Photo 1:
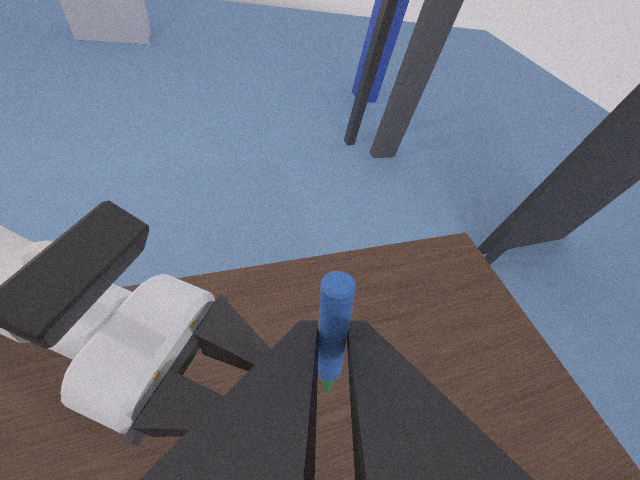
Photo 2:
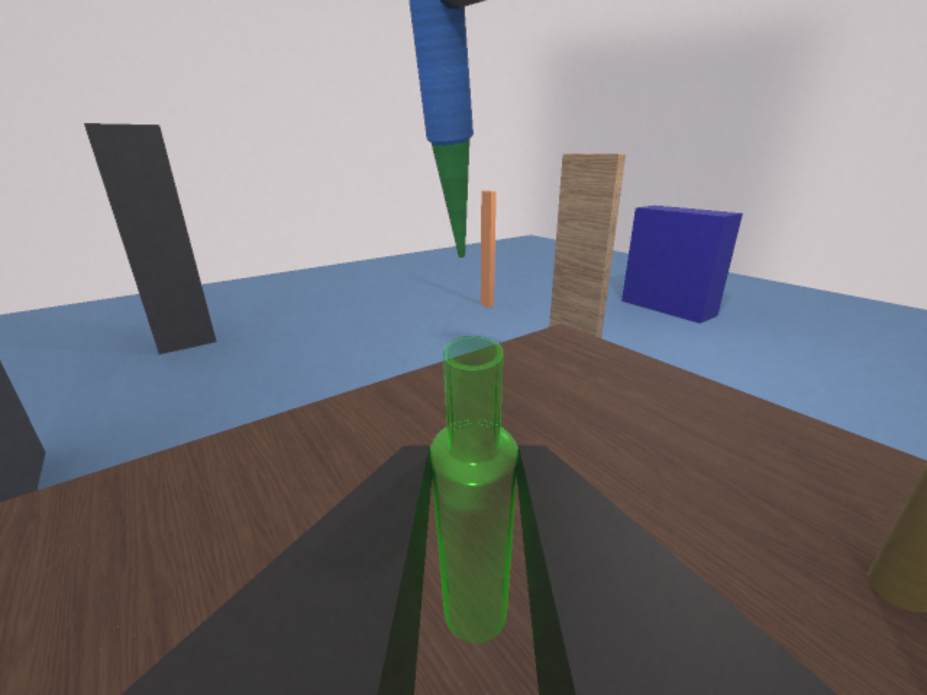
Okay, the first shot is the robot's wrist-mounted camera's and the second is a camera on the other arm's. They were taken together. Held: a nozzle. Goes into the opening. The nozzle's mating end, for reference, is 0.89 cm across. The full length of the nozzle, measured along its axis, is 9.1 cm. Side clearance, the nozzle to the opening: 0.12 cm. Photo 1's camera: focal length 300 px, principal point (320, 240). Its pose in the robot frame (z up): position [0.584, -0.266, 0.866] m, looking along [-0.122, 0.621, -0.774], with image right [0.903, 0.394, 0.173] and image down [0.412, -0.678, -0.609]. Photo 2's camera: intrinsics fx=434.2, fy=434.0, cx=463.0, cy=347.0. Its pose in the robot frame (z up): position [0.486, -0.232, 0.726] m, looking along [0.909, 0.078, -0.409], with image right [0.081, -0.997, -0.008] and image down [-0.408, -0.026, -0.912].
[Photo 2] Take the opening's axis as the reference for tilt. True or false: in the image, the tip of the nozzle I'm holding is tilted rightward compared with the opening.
True
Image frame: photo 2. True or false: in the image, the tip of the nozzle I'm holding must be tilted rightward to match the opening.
False
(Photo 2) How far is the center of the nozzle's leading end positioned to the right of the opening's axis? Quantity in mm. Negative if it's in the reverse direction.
-2
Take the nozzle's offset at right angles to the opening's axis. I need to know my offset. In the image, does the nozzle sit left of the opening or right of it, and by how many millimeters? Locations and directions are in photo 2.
Left of it, 2 mm
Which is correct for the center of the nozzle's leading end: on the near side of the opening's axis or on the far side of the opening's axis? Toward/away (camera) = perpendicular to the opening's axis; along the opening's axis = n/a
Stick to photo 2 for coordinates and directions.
Far side
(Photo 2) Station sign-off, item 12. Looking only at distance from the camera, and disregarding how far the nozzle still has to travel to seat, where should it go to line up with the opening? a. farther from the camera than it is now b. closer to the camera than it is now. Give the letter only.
b
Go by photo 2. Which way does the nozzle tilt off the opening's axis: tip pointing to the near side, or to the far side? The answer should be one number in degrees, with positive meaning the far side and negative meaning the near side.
0.9
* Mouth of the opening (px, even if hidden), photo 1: (278, 386)
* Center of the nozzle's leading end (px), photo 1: (326, 392)
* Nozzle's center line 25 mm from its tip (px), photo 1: (328, 372)
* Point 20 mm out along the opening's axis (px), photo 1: (274, 374)
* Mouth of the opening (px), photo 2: (473, 350)
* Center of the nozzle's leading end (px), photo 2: (461, 256)
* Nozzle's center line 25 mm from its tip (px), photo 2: (451, 155)
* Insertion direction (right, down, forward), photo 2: [0.02, 0.83, 0.56]
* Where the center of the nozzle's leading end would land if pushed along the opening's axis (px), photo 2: (462, 296)
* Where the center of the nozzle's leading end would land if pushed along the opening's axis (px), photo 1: (325, 399)
